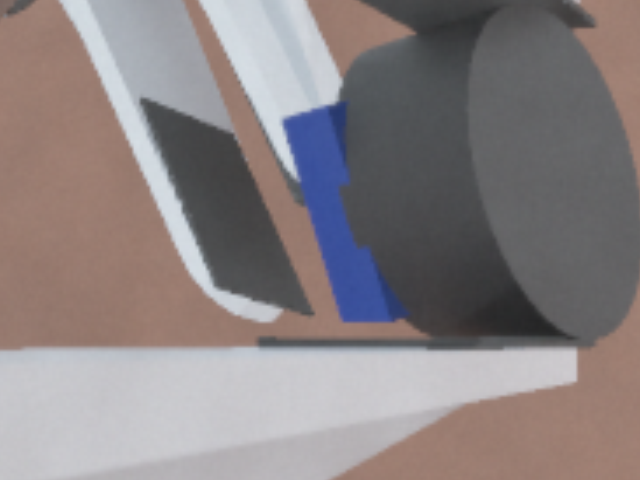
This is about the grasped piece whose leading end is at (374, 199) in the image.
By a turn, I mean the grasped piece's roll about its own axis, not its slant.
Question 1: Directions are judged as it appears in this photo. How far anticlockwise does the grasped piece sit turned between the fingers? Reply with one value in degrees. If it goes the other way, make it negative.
19.5
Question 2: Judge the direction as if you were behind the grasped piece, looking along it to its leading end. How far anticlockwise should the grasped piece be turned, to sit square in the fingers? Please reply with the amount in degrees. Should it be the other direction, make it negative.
-19.5
